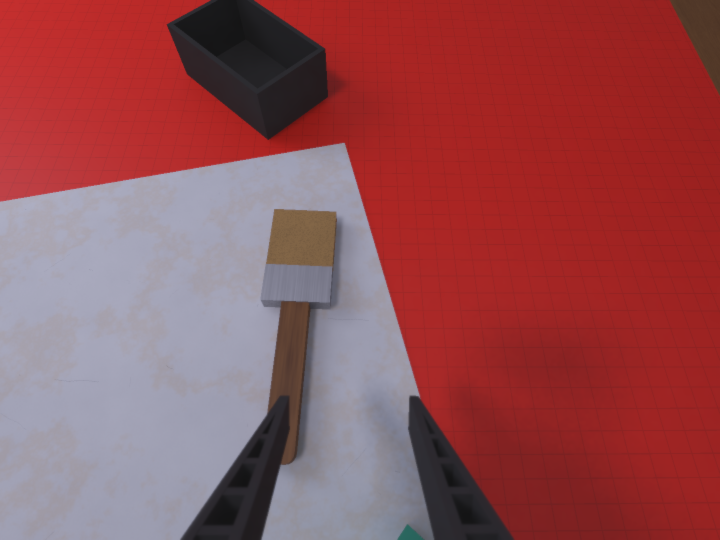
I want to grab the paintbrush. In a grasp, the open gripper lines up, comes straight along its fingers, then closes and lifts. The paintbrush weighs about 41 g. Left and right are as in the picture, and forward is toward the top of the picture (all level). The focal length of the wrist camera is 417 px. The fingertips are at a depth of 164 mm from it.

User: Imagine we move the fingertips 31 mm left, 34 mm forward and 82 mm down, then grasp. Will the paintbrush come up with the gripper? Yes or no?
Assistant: Yes
